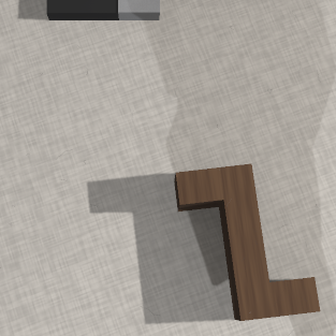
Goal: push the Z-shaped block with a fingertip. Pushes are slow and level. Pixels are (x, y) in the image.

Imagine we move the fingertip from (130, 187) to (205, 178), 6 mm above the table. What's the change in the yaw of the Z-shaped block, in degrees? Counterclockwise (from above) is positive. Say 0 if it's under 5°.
-18
